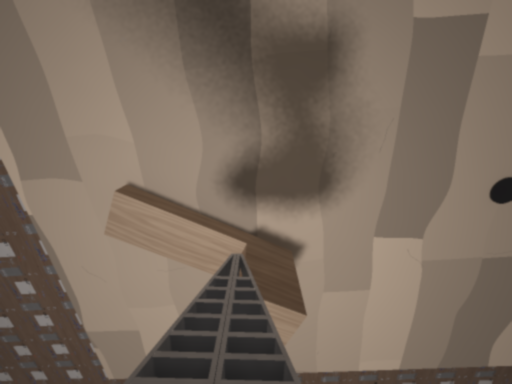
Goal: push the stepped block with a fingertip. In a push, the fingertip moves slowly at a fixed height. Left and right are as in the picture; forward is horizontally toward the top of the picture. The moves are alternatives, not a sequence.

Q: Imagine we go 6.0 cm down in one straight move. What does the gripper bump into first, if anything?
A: Nothing

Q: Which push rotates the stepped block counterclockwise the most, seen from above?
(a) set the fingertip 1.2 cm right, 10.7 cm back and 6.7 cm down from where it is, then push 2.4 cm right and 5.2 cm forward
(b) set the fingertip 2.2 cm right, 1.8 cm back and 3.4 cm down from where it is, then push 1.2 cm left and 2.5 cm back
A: (a)

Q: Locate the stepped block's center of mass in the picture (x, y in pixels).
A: (228, 266)

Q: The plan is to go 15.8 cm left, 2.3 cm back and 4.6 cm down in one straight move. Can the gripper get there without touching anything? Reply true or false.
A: true

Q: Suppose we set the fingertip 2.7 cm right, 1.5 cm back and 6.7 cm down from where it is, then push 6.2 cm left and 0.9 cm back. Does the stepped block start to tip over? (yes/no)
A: no

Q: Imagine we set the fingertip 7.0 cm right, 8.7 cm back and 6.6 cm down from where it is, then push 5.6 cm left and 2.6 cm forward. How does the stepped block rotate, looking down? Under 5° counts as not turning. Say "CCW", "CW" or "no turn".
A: no turn
